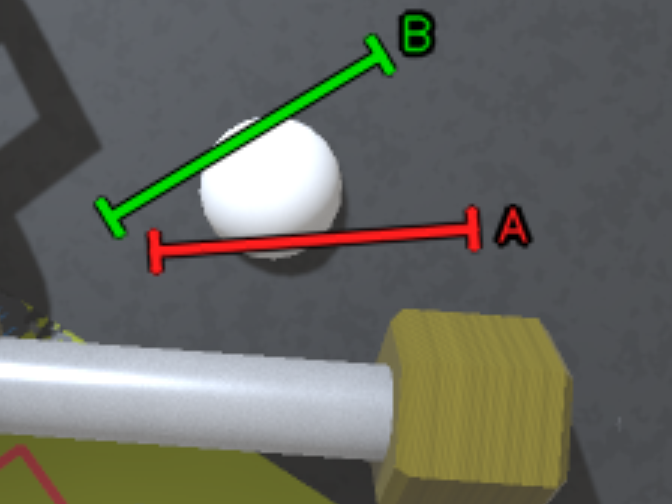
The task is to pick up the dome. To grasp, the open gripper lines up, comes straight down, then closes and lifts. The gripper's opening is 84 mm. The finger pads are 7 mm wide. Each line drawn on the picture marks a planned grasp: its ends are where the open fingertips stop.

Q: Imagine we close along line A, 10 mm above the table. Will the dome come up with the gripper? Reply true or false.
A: false
